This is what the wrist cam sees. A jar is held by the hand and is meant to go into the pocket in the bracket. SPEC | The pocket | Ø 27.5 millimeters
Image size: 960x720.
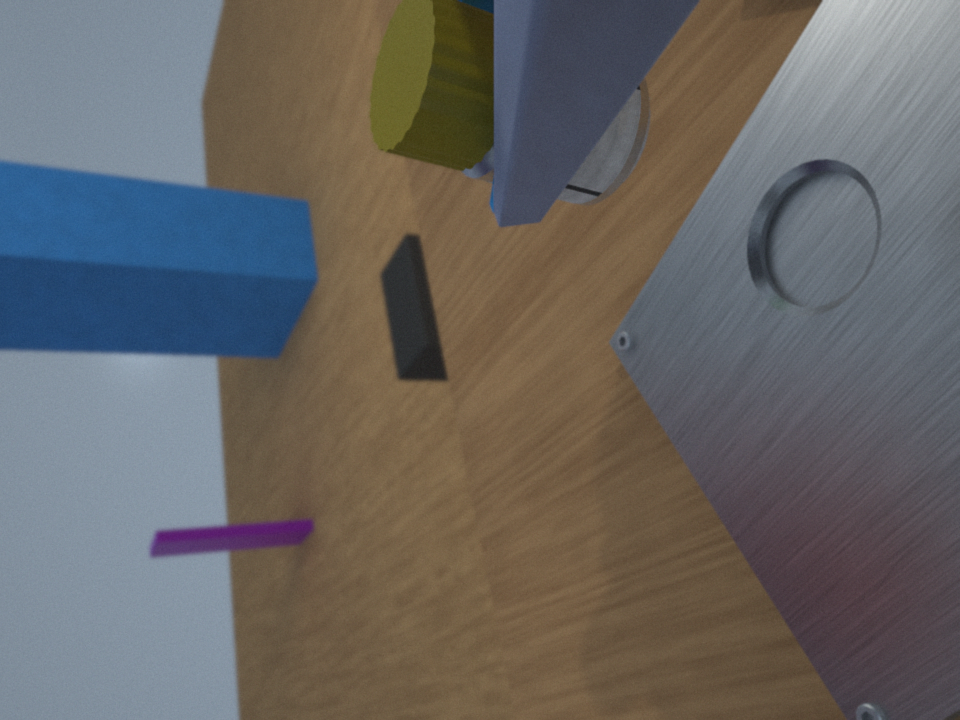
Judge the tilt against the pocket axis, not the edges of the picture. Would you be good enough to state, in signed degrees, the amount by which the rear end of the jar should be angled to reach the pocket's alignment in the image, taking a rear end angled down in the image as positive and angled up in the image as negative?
+4°

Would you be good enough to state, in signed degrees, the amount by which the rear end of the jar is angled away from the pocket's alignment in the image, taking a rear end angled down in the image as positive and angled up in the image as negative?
-4°

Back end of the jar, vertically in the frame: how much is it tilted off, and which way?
4°, up

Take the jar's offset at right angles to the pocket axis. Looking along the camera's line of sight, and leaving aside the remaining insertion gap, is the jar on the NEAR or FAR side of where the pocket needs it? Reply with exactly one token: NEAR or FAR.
NEAR

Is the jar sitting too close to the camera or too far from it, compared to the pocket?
Too close

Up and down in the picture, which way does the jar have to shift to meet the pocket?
Down

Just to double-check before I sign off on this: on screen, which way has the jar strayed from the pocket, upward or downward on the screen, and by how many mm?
Upward, 11.1 mm

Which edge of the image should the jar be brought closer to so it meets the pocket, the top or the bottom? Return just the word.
bottom
